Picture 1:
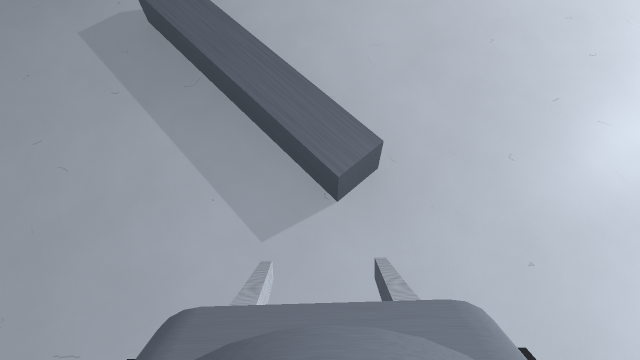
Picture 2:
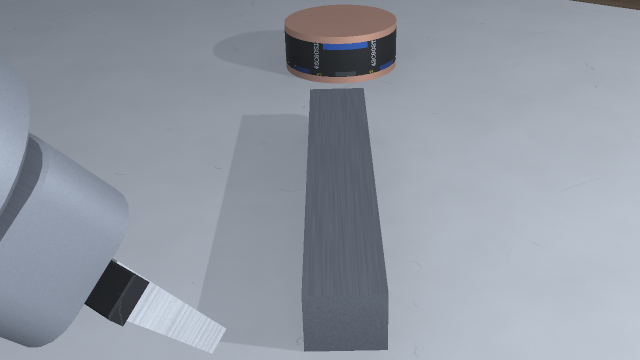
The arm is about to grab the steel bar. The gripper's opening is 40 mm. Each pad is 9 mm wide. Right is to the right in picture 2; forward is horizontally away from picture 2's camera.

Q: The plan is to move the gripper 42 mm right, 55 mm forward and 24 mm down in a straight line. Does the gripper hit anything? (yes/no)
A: yes
